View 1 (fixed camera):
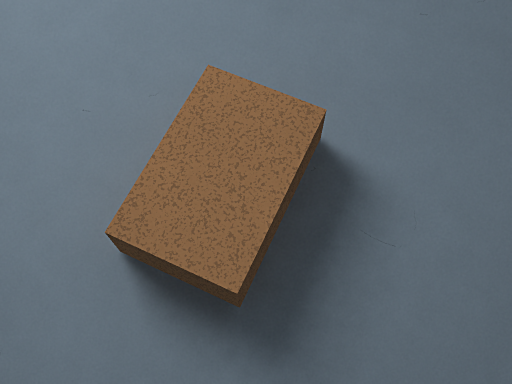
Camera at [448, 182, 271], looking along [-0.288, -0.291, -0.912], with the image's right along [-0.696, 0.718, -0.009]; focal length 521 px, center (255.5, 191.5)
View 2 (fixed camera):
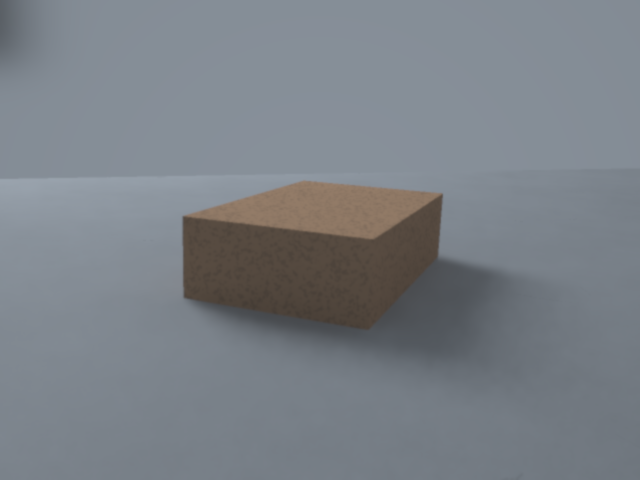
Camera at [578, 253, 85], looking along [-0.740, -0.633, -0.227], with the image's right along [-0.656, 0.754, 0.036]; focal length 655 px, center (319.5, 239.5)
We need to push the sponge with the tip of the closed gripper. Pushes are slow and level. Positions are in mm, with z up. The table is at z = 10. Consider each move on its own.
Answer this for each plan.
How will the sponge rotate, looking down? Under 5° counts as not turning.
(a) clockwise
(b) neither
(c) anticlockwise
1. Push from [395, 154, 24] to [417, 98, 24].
a
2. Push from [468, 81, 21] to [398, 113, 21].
c
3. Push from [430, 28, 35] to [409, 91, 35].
c
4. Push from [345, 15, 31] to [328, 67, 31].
a
